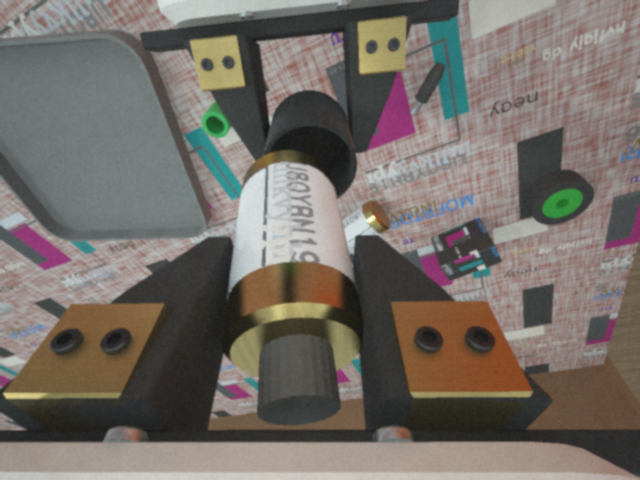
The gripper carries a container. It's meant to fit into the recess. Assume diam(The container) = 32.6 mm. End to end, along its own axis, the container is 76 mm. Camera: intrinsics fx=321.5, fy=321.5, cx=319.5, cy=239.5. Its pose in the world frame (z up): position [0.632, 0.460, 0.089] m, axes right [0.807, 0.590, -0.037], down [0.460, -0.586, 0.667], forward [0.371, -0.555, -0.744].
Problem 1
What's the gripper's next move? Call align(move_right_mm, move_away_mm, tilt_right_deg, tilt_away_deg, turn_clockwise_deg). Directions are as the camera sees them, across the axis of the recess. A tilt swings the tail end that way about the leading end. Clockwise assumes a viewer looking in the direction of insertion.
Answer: align(7.9, -2.0, -4, -3, 0)
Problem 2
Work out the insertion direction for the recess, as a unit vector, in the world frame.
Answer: [-0.04, -0.05, -1.00]
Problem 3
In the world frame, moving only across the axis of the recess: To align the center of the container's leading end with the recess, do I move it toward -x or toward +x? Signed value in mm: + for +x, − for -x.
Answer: 5.6
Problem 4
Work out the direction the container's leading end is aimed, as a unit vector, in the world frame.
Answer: [-0.13, -0.05, -0.99]
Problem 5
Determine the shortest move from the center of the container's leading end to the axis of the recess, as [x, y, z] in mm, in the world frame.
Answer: [5.6, 5.8, -0.6]
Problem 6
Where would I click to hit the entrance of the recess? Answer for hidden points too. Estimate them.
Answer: (310, 168)
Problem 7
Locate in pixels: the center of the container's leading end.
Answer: (288, 188)
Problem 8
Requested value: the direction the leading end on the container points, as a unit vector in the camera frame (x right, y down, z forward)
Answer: [-0.10, -0.69, 0.72]
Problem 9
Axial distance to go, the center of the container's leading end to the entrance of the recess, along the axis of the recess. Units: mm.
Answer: 11.9 mm
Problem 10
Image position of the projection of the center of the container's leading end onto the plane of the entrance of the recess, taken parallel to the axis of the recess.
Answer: (289, 172)
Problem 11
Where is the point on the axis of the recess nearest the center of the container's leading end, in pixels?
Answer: (310, 184)
